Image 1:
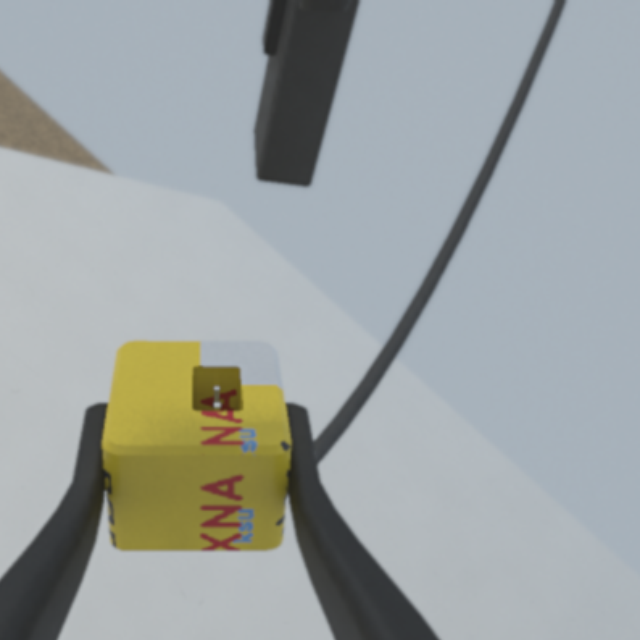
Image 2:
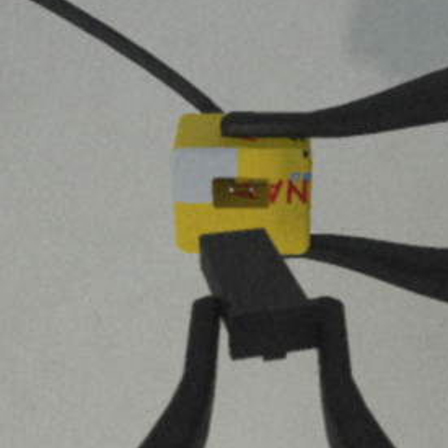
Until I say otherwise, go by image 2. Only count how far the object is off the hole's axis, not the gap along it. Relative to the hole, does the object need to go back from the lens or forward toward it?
Back from the lens, 7.2 mm.

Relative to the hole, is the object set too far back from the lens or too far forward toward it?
Too far forward toward the lens, 7.2 mm.

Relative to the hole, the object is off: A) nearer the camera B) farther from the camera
A

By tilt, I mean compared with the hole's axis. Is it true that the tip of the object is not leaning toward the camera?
Yes

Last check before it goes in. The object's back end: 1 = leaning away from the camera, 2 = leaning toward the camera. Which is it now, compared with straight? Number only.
2

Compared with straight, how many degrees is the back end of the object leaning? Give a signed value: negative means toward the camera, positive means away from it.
-8°

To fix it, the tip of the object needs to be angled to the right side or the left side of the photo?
It needs to be angled to the right side.

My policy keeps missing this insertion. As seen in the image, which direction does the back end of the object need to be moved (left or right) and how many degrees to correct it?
Left, 14 degrees

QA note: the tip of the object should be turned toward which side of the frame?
Right

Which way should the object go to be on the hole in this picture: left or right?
right

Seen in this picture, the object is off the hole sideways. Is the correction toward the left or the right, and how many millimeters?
Toward the right, 0.9 mm

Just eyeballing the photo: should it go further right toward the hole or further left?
It should go further right.
